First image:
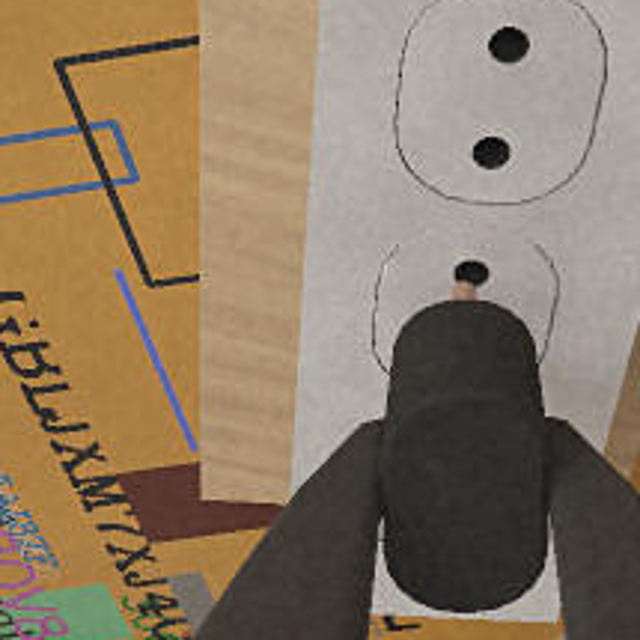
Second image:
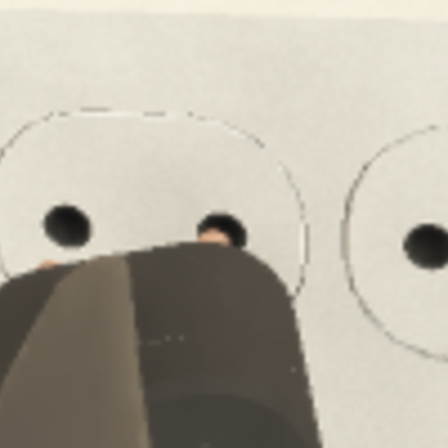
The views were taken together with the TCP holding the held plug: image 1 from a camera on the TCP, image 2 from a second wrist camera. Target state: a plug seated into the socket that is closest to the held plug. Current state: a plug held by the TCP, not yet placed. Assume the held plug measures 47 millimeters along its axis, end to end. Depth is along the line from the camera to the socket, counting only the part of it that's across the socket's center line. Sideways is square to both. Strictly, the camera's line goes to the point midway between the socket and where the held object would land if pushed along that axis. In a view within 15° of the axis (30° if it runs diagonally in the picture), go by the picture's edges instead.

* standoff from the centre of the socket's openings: 7.3 mm
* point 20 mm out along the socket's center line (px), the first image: (467, 397)
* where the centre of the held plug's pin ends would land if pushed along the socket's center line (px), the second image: (146, 229)
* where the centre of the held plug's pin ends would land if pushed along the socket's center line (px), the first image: (463, 315)
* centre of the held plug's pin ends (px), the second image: (131, 260)
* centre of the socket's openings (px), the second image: (144, 231)
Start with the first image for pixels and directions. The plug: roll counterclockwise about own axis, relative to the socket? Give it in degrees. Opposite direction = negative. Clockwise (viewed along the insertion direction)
7
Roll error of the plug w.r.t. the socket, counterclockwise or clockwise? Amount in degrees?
counterclockwise, 7°
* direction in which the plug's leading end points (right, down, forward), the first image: [-0.03, -0.34, 0.94]
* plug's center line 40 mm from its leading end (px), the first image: (465, 477)
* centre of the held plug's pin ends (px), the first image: (464, 343)
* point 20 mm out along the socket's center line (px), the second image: (101, 320)
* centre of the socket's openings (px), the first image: (464, 316)
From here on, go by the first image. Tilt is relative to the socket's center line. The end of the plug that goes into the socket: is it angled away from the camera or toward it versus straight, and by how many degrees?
Away from the camera, 14°
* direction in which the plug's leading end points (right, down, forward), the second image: [-0.03, -0.34, 0.94]
